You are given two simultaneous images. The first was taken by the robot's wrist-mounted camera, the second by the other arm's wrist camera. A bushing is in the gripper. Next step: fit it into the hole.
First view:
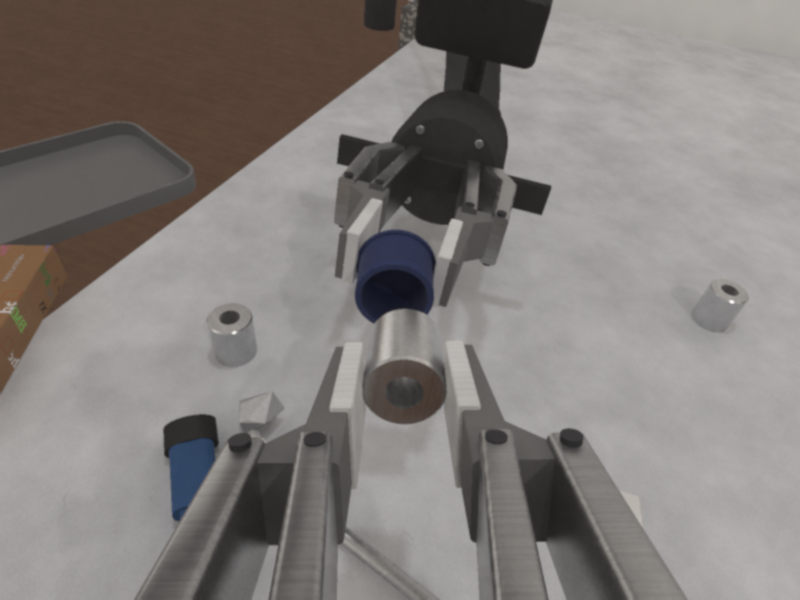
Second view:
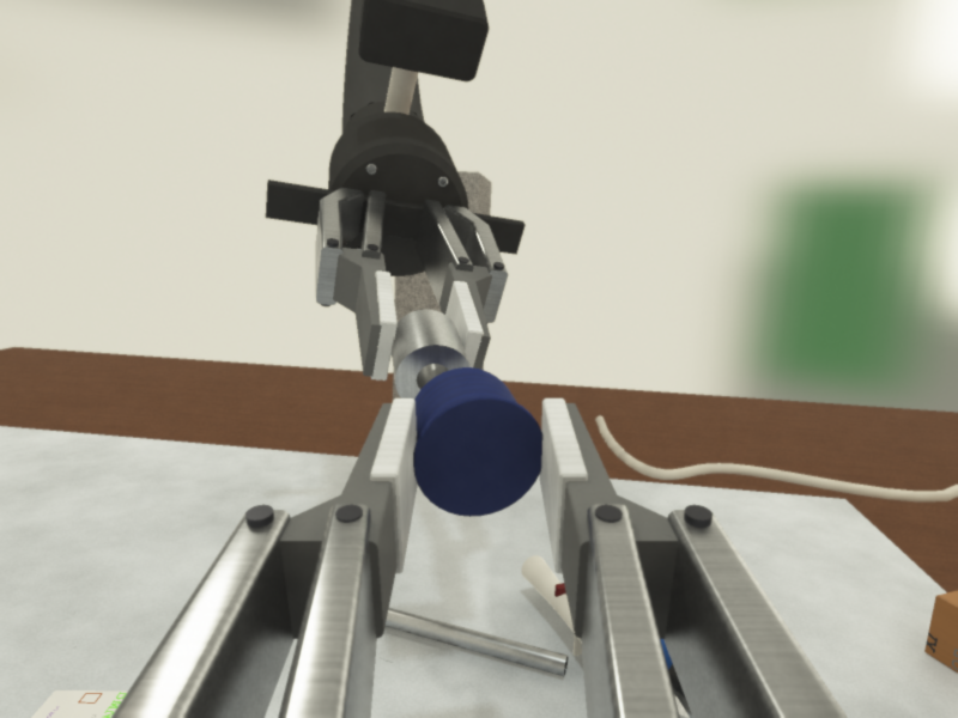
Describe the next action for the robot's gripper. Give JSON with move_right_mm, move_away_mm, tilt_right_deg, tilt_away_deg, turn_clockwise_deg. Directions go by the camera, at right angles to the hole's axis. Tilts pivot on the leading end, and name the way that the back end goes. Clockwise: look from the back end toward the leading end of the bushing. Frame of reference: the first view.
{"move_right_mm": -4.5, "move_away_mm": 0.6, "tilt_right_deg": 0, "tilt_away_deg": 8, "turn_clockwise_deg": 0}
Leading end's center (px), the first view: (405, 341)
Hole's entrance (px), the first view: (394, 298)
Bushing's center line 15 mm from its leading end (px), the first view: (404, 367)
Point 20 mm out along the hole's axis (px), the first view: (392, 331)
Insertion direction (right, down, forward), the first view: [0.02, -0.57, 0.82]
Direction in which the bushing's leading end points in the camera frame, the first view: [0.02, -0.46, 0.89]
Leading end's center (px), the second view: (433, 379)
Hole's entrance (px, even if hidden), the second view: (462, 416)
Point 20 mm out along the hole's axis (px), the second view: (450, 388)
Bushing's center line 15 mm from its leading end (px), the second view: (428, 357)
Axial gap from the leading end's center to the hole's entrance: 25.8 mm
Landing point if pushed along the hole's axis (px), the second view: (447, 414)
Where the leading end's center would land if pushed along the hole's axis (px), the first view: (406, 297)
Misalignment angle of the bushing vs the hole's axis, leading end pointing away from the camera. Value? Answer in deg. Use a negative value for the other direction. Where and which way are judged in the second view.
+6.6
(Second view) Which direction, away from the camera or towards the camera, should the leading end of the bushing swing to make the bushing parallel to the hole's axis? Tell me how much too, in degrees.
6.6° towards
